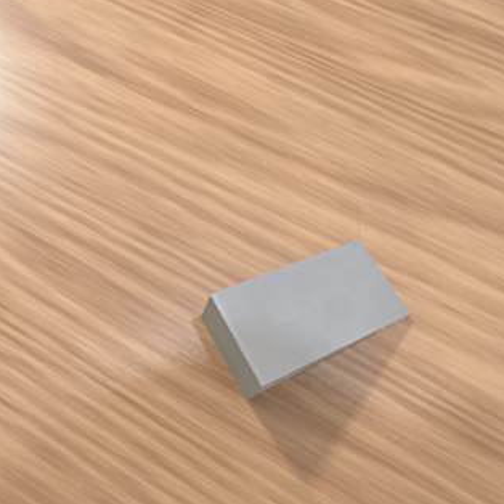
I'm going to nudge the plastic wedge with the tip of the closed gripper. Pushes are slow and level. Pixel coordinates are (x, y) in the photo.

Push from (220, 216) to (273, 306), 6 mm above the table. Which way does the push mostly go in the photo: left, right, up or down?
down

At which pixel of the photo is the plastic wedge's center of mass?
(288, 320)

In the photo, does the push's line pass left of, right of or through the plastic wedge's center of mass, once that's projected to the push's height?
Through it

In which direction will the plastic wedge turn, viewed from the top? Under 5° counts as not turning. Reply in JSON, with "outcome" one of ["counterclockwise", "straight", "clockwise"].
{"outcome": "straight"}
